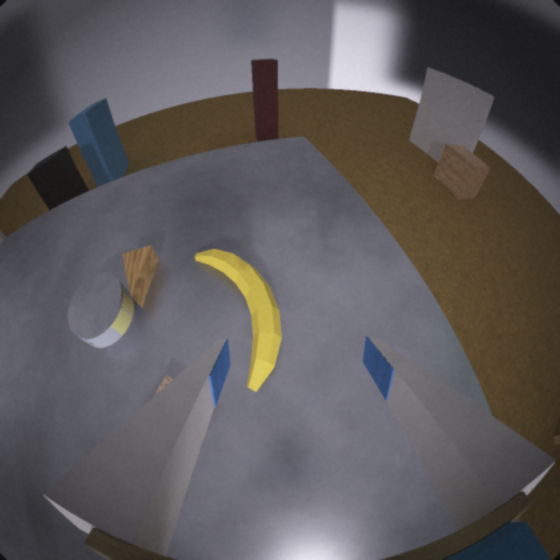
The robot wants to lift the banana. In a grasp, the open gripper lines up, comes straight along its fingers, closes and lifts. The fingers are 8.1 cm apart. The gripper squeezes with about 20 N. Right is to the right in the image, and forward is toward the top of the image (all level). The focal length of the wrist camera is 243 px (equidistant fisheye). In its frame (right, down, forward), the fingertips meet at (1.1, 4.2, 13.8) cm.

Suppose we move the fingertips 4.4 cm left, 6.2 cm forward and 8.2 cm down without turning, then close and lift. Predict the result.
It's held firmly, and lifts cleanly.
